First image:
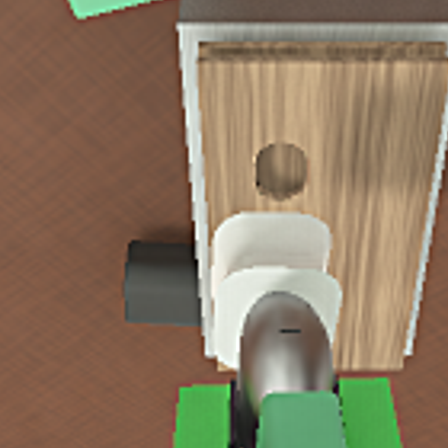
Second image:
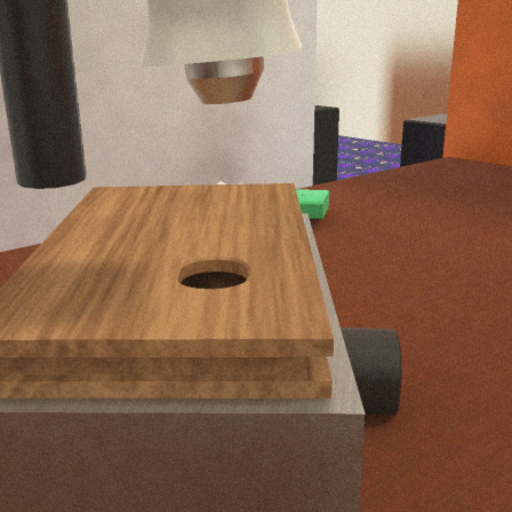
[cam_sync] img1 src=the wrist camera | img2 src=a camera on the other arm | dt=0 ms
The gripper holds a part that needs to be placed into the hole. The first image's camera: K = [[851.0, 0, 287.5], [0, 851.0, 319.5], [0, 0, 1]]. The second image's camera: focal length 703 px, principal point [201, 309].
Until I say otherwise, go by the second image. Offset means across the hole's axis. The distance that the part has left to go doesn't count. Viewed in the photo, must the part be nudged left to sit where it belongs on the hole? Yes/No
Yes
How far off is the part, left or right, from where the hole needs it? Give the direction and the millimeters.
3 mm right
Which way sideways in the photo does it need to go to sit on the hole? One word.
left
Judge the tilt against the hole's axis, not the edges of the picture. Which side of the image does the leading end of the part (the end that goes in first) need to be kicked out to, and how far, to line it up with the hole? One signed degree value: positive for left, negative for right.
4°
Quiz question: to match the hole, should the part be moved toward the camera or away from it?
Away from it
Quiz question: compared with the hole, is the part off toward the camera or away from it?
Toward it
